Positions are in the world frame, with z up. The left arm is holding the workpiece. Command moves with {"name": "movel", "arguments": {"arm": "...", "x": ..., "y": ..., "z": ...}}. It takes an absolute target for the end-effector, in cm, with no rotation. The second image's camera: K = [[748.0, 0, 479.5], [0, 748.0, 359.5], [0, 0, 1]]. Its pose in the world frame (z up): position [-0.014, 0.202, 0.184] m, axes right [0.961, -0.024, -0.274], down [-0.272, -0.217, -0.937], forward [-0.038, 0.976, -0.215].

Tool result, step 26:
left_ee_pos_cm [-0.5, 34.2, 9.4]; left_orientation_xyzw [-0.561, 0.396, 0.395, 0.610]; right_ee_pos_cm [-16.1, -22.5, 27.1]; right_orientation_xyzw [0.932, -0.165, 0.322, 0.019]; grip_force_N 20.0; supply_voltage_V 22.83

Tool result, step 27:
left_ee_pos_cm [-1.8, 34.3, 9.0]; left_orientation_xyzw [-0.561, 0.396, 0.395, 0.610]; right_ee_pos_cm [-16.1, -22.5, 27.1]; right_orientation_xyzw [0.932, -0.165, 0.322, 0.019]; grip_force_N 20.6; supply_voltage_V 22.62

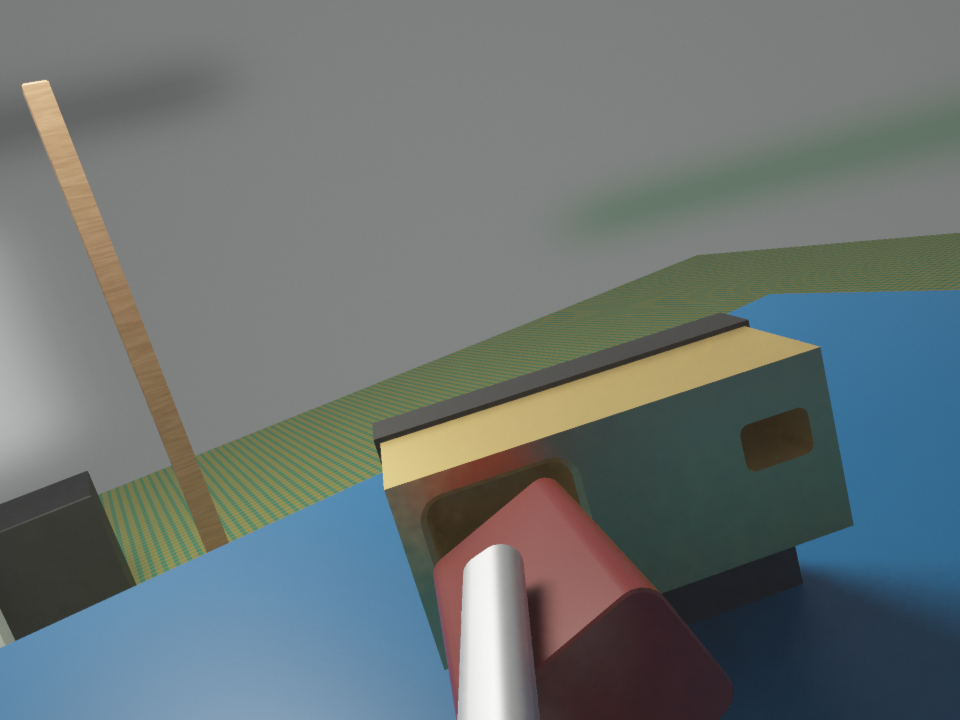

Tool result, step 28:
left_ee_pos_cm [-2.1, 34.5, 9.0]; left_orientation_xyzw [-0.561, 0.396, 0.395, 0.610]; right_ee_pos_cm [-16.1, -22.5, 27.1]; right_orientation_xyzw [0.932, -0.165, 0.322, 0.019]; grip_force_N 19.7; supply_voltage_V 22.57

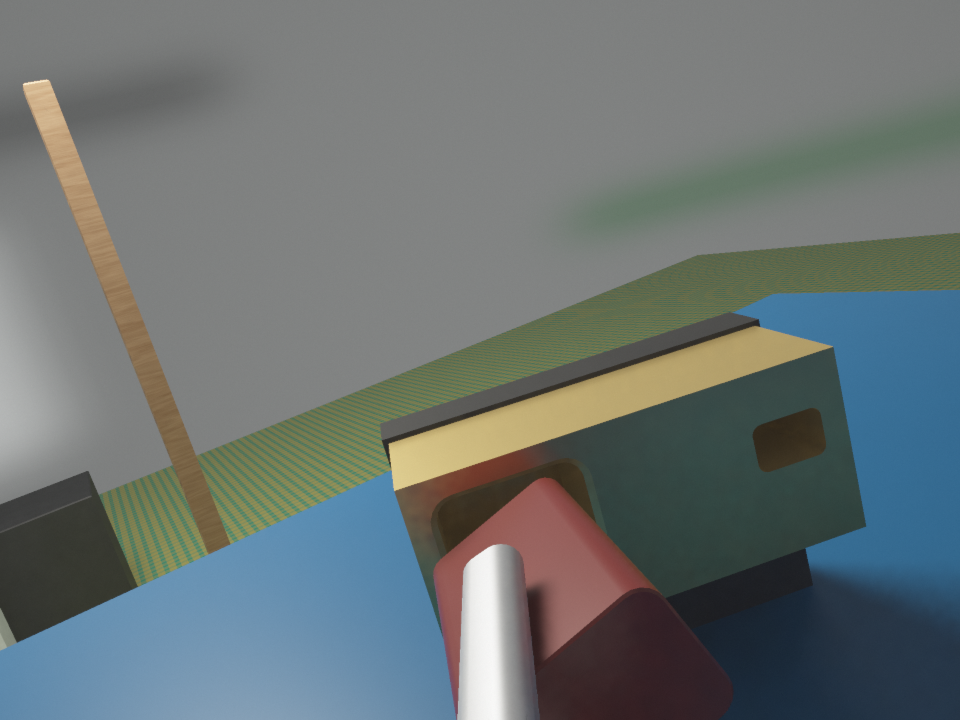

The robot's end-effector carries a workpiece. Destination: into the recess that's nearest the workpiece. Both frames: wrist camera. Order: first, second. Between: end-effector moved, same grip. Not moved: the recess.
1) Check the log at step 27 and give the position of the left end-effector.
[-1.8, 34.3, 9.0]
